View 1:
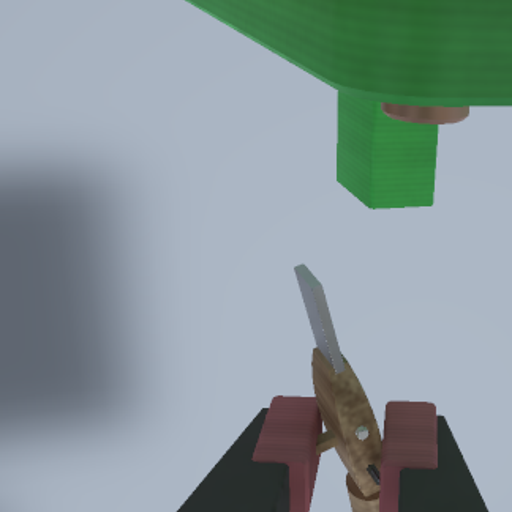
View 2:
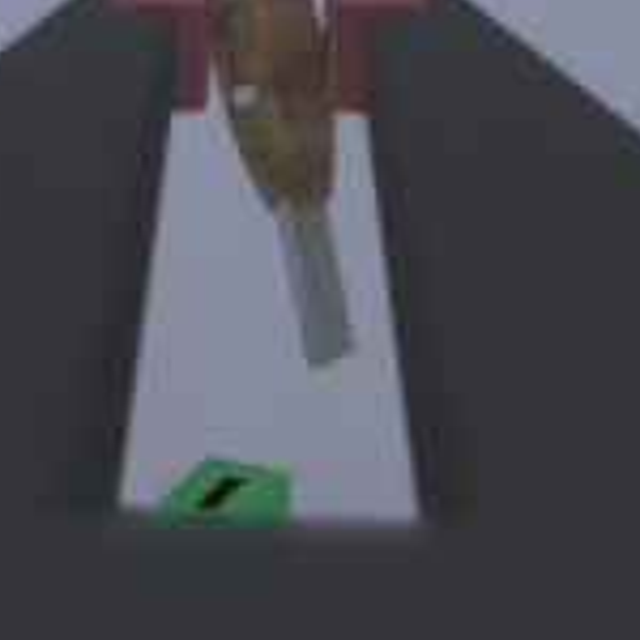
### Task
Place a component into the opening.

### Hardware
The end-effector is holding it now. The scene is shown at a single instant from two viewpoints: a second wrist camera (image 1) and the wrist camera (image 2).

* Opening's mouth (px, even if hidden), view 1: [383, 192]
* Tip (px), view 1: [307, 275]
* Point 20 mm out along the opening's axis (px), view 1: [376, 359]
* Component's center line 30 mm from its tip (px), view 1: [360, 460]
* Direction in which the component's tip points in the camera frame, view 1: [-0.15, -0.74, -0.66]
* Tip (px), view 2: [332, 360]
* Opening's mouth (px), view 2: [220, 493]
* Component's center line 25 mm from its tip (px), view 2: [266, 34]
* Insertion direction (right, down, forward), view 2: [0.00, 0.98, 0.18]
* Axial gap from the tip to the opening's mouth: 10.4 mm
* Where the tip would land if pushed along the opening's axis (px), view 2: [329, 490]
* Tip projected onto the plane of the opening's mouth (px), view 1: [307, 184]
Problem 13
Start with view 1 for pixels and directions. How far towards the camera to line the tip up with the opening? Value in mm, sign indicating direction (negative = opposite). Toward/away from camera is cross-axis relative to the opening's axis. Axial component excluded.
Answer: 1.8
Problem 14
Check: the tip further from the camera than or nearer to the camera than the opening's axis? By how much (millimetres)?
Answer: Further, 1.8 mm
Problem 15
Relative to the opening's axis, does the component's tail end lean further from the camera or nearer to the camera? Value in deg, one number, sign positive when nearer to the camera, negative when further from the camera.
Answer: -12.0
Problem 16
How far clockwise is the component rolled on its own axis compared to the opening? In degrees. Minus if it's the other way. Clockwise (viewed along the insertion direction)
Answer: 4.3
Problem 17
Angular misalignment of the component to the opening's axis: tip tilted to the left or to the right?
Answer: Left
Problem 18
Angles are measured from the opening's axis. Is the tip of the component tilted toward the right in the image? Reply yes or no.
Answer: no
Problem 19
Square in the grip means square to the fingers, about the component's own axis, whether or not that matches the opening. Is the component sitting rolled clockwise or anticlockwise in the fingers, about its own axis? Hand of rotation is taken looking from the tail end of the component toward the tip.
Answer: Clockwise
